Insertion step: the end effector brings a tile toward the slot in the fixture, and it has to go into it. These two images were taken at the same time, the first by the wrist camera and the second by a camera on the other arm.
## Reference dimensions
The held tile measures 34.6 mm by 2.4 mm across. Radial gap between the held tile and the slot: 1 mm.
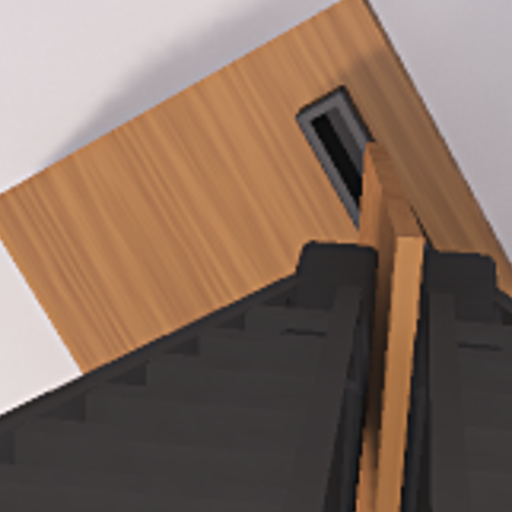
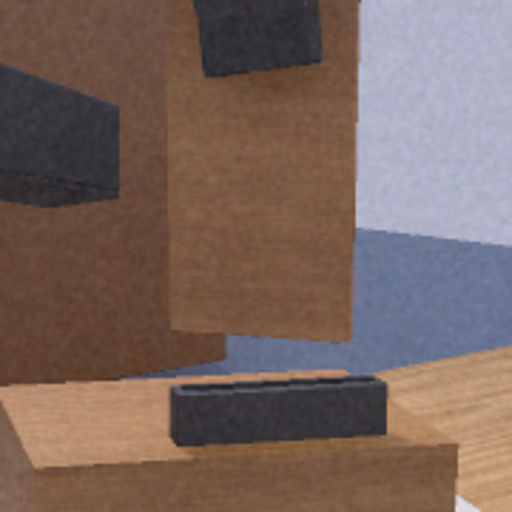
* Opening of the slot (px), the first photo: [385, 226]
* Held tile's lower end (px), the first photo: [365, 268]
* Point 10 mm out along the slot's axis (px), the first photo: [385, 239]
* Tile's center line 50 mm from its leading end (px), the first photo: [382, 362]
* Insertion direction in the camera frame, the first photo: [0.06, -0.24, 0.97]
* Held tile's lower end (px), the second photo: [259, 335]
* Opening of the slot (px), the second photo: [278, 383]
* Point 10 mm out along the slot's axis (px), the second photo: [279, 330]
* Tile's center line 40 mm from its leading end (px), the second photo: [260, 119]
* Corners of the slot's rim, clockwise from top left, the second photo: [179, 386], [369, 376], [377, 381], [184, 391]
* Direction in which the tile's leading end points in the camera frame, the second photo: [0.04, 0.95, 0.30]
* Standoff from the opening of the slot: 8.4 mm
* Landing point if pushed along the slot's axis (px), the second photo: [258, 379]
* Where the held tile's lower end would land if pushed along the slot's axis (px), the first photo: [366, 256]
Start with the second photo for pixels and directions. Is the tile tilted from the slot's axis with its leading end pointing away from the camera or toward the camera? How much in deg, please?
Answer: Away, 3.3°
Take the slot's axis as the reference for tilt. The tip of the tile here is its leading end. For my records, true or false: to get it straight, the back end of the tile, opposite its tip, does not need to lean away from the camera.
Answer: False
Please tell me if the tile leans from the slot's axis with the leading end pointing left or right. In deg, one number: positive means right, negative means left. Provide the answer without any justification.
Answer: 0.6
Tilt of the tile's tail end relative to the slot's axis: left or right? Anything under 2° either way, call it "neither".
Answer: neither
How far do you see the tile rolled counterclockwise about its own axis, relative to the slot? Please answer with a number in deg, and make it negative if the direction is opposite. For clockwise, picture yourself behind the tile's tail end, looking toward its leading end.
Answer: -33.0
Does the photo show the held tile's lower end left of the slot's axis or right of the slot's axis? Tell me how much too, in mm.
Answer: Left, 3.7 mm
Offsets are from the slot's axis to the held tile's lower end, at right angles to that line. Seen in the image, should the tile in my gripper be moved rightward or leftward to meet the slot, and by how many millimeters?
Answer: Rightward, 3.7 mm
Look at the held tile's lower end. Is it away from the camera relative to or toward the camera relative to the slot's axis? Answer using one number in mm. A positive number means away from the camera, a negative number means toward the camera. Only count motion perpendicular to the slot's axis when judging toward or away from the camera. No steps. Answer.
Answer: 3.7
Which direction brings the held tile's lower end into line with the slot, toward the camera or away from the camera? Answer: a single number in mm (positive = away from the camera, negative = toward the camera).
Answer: -3.7
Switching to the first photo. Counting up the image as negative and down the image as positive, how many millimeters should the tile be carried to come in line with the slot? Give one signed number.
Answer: -4.4 mm
